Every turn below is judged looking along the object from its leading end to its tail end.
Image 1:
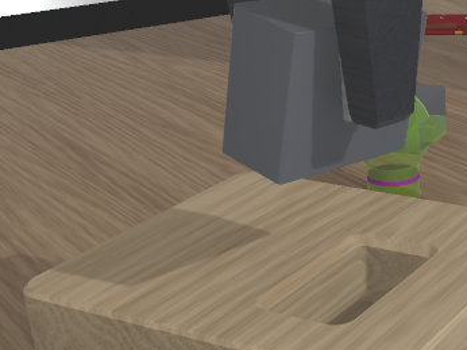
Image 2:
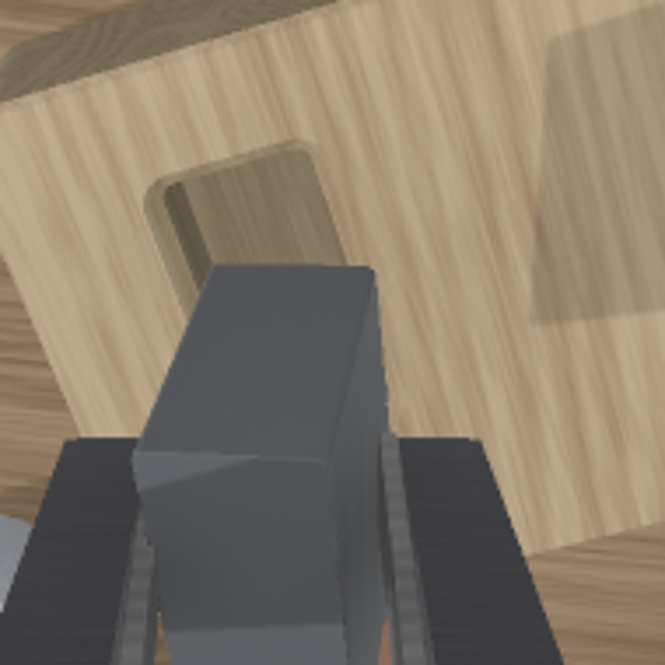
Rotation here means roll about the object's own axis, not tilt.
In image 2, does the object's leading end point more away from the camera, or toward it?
away
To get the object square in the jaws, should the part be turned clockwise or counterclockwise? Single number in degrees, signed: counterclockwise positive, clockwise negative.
6
